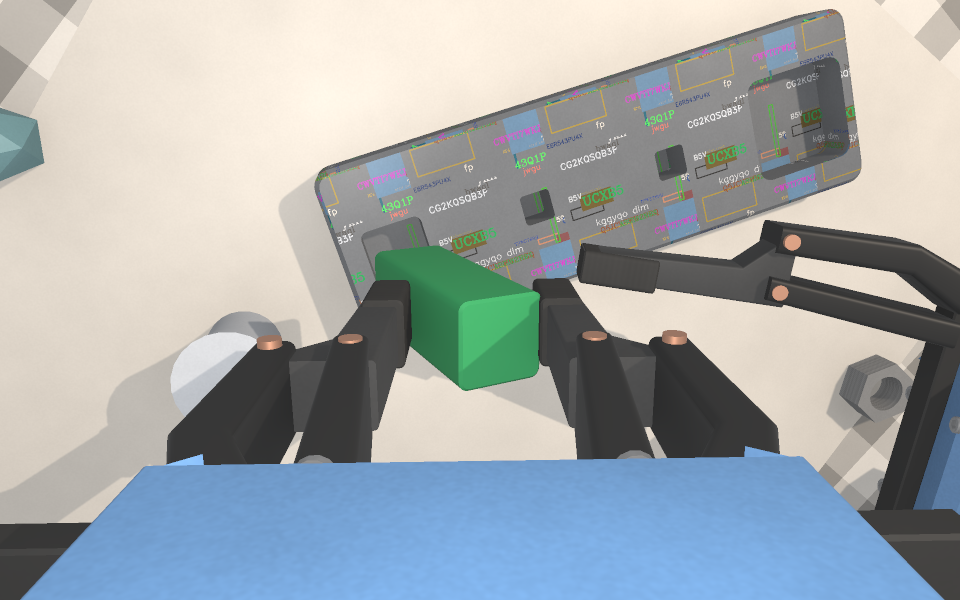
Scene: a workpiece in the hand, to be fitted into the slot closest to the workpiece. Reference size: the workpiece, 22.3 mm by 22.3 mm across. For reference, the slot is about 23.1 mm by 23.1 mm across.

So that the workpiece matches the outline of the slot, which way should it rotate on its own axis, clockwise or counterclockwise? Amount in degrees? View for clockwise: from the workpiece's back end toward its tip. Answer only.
16.5° counterclockwise

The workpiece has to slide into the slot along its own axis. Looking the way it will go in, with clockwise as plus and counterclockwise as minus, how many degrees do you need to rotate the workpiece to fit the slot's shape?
-16.5°

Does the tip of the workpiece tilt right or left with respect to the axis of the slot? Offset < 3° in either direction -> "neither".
left

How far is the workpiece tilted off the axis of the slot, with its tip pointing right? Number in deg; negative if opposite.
-17.5

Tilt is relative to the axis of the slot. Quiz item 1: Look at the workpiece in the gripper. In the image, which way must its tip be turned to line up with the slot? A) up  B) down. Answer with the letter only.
B

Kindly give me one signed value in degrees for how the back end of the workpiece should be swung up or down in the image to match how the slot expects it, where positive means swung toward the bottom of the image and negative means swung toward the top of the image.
-1.7°

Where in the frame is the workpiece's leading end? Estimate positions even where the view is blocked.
[409, 283]

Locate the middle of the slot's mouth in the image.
[399, 253]

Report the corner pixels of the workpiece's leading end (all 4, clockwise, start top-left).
[376, 253], [440, 246], [440, 310], [378, 320]

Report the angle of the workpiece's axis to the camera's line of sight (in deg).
26.6

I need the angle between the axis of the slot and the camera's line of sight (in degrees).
12.0

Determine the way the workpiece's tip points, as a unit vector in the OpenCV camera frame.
[-0.46, -0.26, 0.85]

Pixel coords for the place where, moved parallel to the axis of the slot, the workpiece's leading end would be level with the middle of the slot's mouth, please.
[399, 253]

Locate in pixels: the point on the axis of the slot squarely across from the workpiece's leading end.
[409, 283]
